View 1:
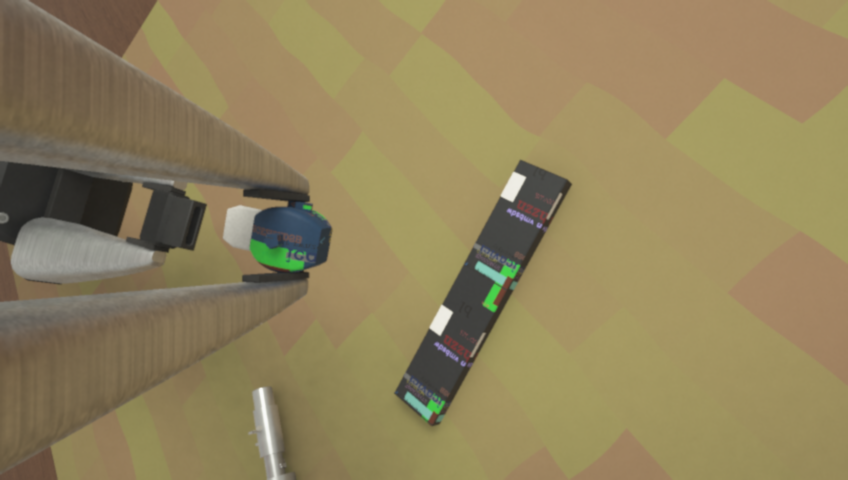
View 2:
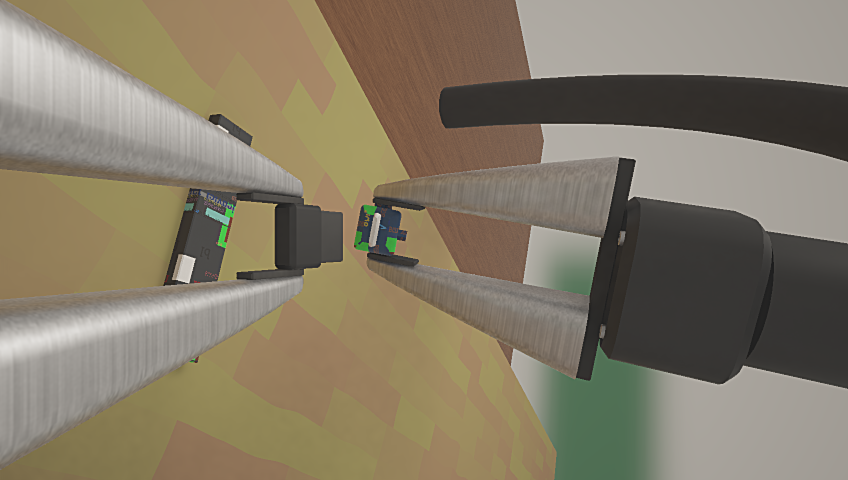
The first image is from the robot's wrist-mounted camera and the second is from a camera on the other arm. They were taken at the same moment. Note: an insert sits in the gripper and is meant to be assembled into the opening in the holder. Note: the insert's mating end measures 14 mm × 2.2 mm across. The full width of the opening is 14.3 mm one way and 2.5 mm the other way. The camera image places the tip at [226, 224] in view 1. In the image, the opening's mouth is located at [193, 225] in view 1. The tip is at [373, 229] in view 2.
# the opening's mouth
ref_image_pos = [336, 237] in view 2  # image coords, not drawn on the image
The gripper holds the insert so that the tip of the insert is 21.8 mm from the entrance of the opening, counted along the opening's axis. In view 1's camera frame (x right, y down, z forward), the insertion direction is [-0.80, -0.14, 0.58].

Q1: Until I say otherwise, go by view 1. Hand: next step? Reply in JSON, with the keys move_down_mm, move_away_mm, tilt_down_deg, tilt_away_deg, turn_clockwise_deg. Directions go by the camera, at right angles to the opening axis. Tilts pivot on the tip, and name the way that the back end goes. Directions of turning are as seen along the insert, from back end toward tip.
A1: {"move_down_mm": 3.0, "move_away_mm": 1.7, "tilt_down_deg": 0, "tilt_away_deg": -27, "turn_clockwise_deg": 11}
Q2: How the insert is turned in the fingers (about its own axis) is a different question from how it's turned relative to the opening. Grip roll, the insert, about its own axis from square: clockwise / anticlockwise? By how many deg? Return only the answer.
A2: anticlockwise, 4 degrees
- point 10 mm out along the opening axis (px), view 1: [209, 229]
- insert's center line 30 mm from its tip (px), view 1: [311, 243]
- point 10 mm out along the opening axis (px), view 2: [352, 237]
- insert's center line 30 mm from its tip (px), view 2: [379, 230]
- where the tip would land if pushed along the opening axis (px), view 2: [340, 228]
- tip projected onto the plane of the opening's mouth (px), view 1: [191, 216]
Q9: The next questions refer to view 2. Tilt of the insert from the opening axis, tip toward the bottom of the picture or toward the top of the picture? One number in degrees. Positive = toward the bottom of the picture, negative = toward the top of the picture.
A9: 0
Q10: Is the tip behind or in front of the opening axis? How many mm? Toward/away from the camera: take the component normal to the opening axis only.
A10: in front, 1.7 mm
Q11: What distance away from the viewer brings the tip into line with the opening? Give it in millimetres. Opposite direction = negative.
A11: 1.7
